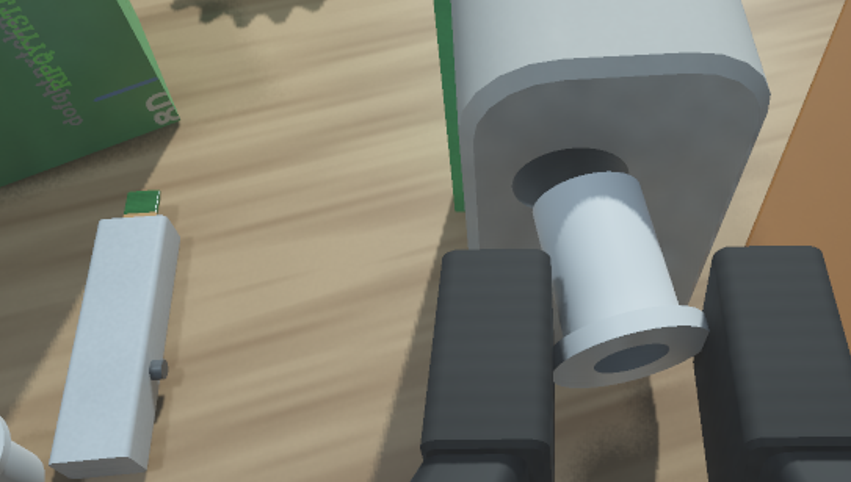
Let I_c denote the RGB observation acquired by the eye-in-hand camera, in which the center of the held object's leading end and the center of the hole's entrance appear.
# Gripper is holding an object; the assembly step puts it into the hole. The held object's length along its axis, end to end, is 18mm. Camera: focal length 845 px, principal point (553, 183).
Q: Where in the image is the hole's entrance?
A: (570, 182)
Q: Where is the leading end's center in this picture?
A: (586, 201)
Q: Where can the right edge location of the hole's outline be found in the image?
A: (629, 173)
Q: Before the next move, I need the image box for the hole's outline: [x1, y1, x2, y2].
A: [512, 147, 629, 213]
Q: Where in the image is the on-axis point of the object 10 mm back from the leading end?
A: (611, 286)
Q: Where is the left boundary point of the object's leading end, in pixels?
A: (532, 214)
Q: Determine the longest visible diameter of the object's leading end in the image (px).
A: 111
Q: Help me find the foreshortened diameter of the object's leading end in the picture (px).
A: 49
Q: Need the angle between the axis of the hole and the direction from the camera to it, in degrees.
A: 57
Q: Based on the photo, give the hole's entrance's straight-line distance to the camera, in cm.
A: 9.8 cm
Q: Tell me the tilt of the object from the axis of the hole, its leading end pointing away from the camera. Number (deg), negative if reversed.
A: -4
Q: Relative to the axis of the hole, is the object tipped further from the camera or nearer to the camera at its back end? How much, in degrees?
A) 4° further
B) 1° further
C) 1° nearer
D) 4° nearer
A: A
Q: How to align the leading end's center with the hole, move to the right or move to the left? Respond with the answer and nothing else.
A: left
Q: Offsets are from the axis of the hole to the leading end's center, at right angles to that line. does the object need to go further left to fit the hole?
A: yes
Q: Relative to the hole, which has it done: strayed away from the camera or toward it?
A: toward
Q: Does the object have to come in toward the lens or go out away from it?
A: out
